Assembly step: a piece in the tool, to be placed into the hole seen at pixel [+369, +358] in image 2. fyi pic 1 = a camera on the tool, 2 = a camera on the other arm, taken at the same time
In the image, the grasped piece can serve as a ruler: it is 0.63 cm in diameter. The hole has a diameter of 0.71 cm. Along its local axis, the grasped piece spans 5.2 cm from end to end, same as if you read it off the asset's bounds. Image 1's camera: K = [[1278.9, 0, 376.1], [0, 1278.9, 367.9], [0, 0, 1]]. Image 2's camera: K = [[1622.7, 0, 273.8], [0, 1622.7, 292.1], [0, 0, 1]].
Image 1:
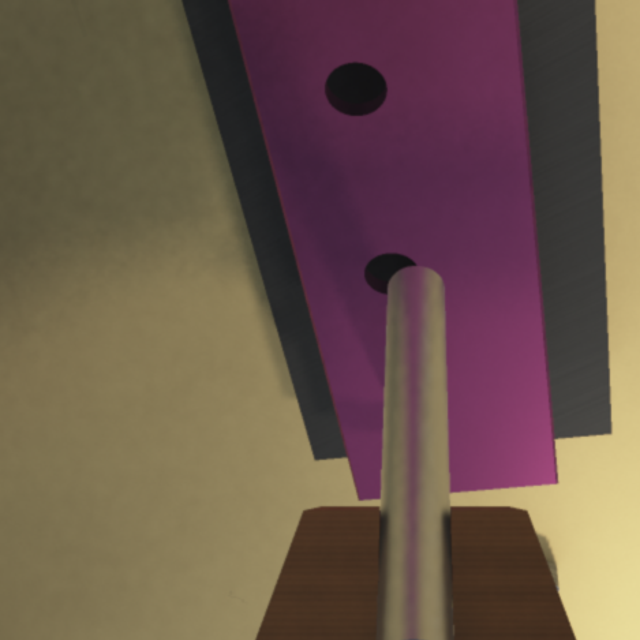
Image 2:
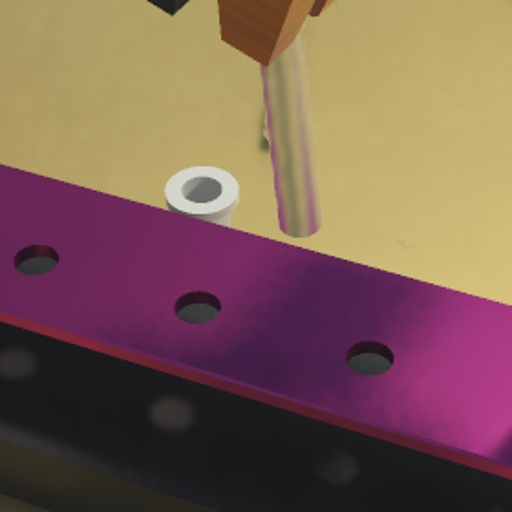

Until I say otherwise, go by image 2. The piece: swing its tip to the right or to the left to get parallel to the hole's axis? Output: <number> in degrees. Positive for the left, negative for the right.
5
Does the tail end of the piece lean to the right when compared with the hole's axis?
No
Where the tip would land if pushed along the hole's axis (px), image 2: (301, 313)
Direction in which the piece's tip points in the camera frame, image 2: [0.10, 0.75, 0.66]
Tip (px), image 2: (301, 226)
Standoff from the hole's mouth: 18 mm
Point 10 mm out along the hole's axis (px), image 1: (390, 327)
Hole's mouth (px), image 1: (391, 274)
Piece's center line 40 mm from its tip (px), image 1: (415, 555)
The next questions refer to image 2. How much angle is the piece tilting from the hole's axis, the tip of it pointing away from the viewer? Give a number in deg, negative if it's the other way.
-2
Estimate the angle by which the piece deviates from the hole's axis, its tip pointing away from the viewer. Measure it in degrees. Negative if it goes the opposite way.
-2
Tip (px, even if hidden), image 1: (416, 286)
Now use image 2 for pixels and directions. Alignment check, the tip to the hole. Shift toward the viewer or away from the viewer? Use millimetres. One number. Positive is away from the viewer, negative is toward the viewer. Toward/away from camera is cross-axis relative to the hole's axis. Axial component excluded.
-9
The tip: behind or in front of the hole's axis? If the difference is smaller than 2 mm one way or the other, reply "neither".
Behind
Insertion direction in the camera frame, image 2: [0.01, 0.72, 0.69]
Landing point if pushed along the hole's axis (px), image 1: (415, 190)
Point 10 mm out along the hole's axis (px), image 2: (371, 309)
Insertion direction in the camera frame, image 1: [0.02, -0.71, 0.71]
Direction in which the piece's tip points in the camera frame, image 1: [0.03, -0.64, 0.77]
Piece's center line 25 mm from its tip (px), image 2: (285, 80)
